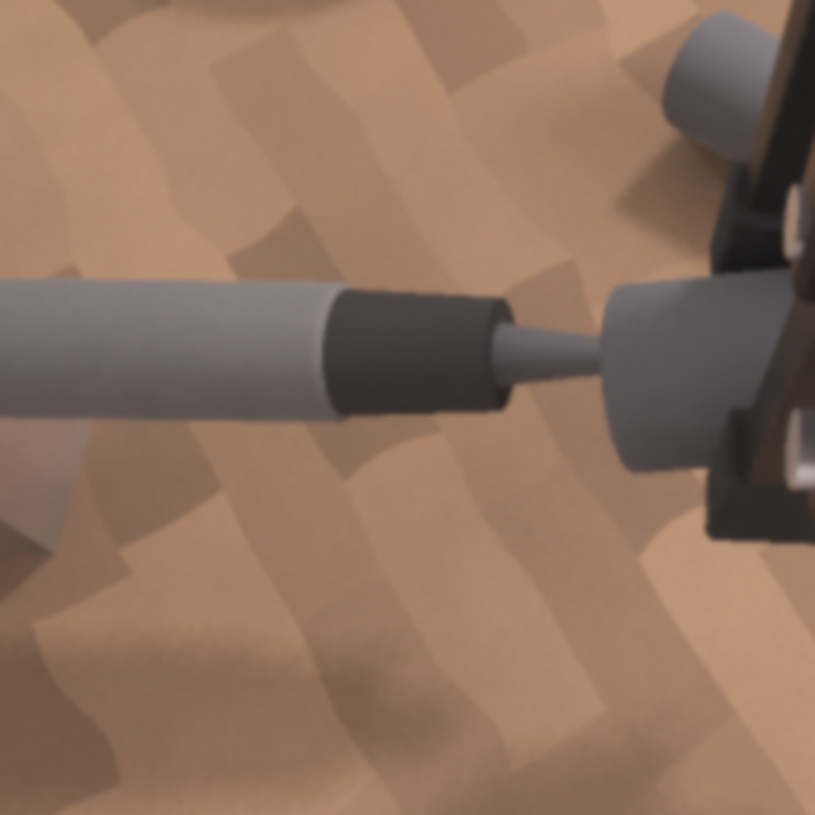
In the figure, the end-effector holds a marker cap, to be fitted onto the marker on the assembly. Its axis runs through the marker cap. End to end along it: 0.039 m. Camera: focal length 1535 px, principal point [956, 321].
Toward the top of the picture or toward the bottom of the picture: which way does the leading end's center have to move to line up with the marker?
up

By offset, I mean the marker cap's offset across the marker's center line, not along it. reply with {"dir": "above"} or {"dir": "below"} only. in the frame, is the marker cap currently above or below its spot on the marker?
{"dir": "below"}

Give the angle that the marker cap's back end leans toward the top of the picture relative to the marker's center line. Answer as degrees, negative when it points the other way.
6

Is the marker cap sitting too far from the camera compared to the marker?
No

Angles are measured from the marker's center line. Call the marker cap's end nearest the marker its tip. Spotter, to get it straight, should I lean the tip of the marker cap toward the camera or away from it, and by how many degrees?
Toward the camera, 3°

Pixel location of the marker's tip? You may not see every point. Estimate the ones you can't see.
[603, 356]

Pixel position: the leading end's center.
[626, 379]

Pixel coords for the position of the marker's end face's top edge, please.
[603, 337]

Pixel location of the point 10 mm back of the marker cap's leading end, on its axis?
[729, 370]

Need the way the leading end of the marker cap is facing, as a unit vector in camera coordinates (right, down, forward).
[-1.00, 0.09, 0.05]

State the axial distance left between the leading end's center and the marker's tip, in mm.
6.2

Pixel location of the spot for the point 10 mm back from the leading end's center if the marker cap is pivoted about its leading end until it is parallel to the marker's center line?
[731, 380]

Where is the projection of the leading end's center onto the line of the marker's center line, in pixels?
[661, 356]

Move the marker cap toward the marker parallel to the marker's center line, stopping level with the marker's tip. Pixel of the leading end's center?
[562, 378]
